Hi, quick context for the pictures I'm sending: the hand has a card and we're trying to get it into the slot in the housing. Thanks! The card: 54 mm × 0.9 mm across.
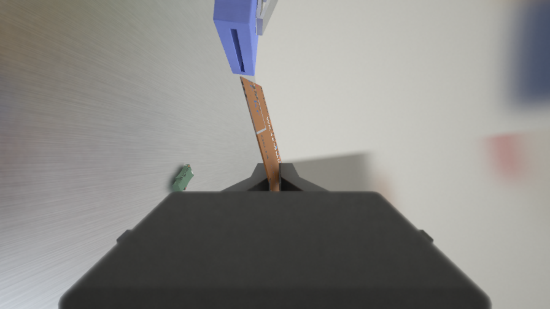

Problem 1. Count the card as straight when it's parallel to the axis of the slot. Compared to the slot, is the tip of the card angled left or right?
Left.
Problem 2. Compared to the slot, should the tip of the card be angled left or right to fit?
Right.
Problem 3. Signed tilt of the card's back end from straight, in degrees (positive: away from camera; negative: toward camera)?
+5°
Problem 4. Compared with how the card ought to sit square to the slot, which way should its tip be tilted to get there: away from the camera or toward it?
Away from the camera
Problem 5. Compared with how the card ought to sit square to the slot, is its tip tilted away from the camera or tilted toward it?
Toward it
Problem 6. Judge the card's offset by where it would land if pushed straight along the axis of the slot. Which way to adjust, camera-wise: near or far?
Near.
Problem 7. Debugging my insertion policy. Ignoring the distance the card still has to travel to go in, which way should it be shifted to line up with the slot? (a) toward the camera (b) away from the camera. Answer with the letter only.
a
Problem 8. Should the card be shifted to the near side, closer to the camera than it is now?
Yes
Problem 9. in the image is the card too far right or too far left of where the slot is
too far right
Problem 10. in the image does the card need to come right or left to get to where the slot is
left
